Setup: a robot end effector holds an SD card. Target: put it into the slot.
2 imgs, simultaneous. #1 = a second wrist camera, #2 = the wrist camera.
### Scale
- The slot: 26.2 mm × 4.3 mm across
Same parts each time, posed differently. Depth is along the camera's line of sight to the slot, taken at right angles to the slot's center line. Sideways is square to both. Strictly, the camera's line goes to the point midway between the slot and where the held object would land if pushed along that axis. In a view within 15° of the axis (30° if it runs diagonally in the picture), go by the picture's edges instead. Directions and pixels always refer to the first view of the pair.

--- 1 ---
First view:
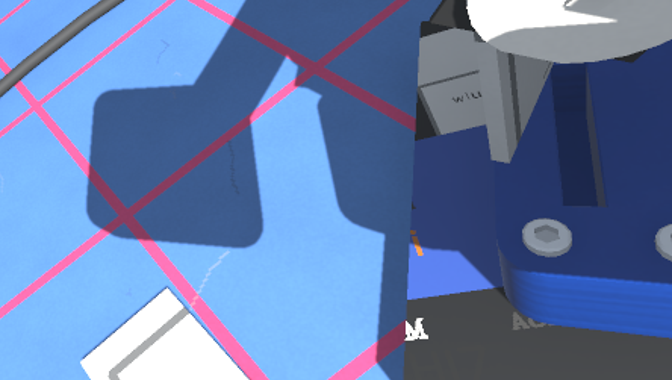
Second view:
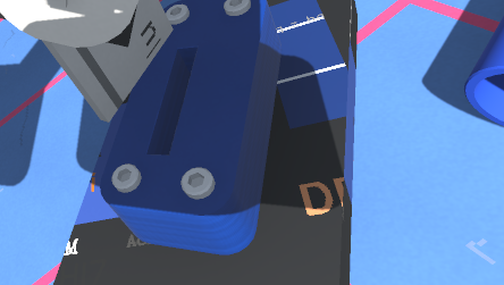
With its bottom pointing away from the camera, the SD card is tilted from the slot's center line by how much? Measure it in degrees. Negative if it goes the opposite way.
0
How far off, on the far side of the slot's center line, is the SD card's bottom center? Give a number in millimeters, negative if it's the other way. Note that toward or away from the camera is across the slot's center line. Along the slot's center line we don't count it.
0.9
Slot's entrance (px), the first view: [575, 128]

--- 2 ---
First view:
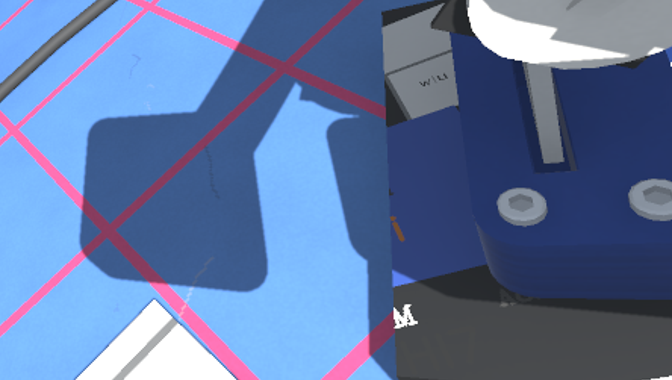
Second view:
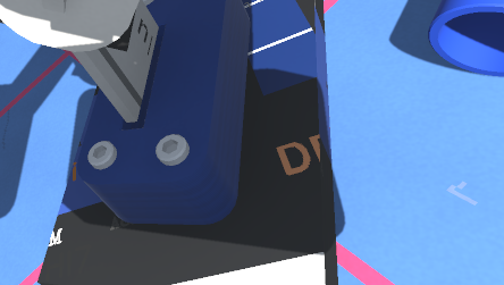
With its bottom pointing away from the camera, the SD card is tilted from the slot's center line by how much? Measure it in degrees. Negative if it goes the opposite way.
0
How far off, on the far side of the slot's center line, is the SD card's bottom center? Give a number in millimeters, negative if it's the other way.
0.0
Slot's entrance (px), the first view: [539, 97]

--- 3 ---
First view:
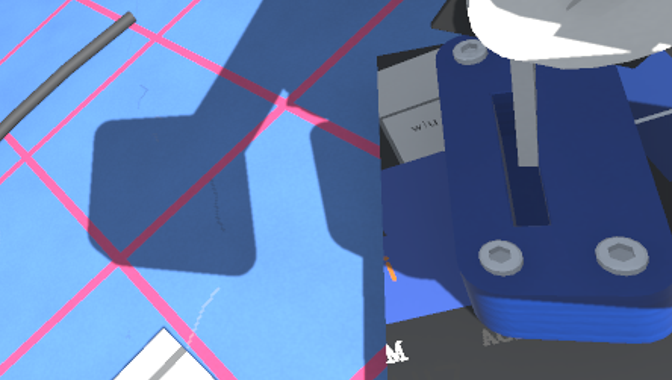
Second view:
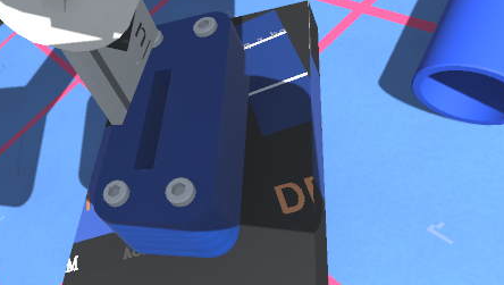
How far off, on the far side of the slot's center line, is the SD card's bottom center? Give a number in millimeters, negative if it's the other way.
-0.1
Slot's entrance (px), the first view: [518, 153]

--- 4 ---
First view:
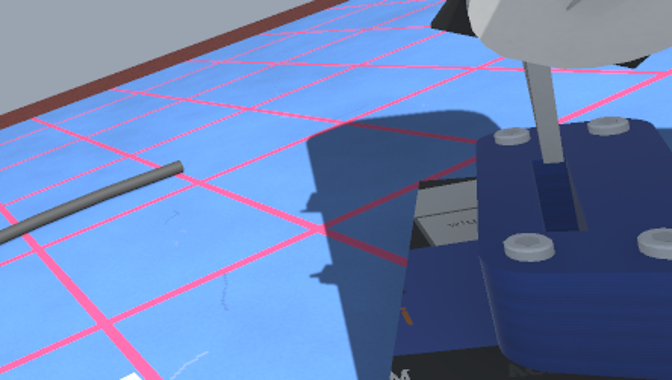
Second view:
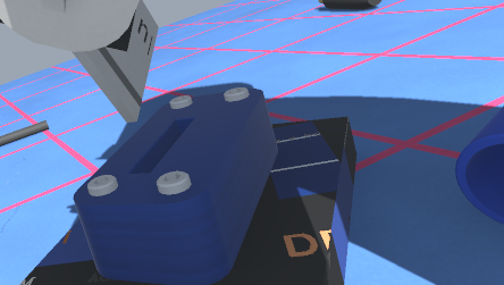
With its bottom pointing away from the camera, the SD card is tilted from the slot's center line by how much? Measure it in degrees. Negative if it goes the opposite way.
32
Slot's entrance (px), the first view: [556, 190]
